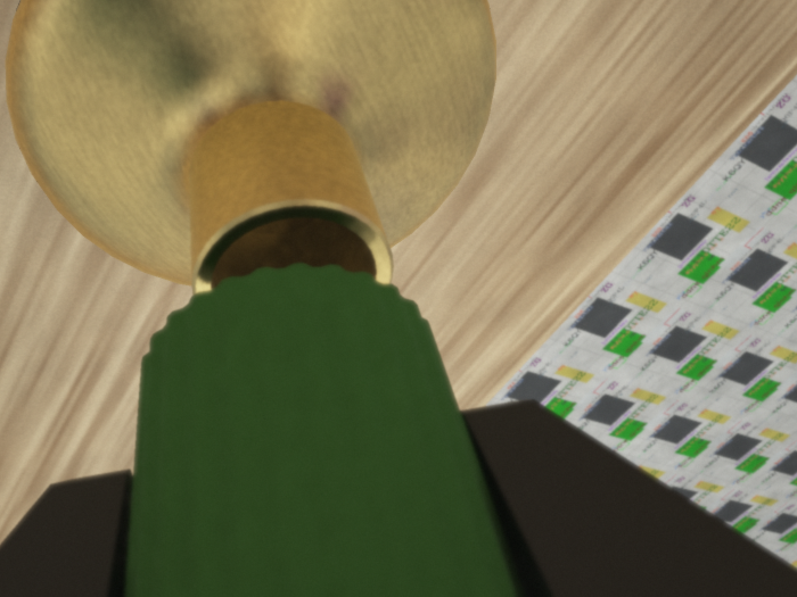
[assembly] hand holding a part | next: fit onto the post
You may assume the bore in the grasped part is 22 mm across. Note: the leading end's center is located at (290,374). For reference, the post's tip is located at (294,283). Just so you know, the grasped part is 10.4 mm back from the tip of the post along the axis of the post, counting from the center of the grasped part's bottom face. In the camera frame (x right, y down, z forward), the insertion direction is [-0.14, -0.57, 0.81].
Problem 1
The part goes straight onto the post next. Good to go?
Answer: Not yet. Move the part 1.9 mm right and 1.2 mm to the near side. Then guide it straight on.
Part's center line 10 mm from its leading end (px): (303,470)
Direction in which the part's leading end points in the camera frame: [-0.13, -0.58, 0.81]
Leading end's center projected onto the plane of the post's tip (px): (278,295)
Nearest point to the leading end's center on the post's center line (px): (309,361)
